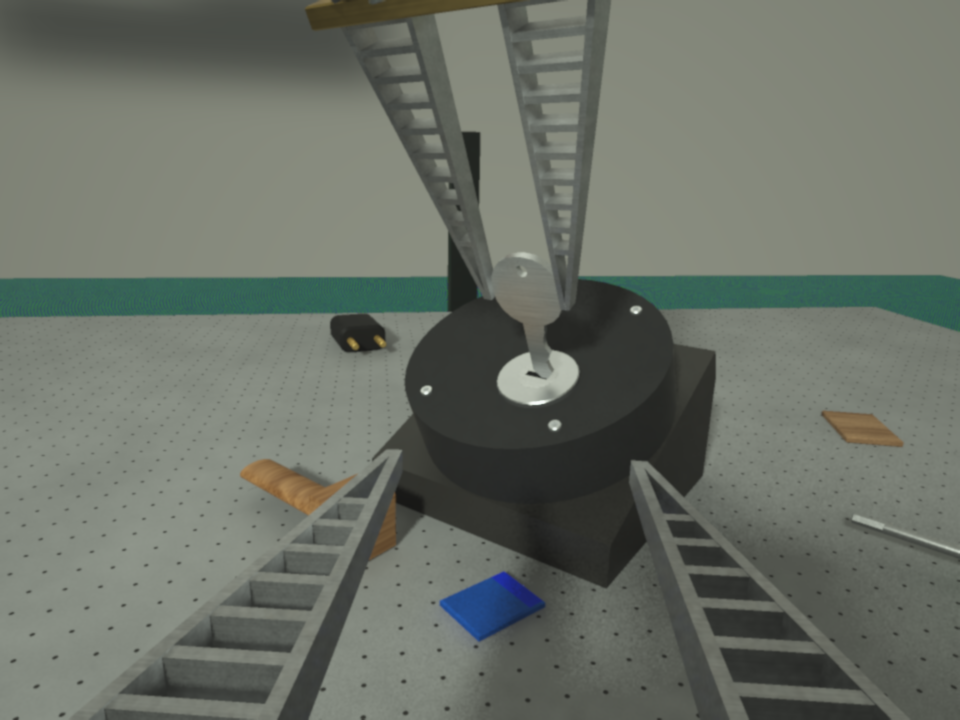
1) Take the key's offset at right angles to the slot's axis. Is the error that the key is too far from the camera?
No
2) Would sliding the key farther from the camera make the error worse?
No
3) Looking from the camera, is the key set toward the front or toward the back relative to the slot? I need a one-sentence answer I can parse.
It is set toward the front.
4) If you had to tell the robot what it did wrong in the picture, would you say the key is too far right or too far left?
I'd say it's too far right.
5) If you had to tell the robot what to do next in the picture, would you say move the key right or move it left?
I'd say move it left.
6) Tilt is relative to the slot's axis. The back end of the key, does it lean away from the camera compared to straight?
Yes
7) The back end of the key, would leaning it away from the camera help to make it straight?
No
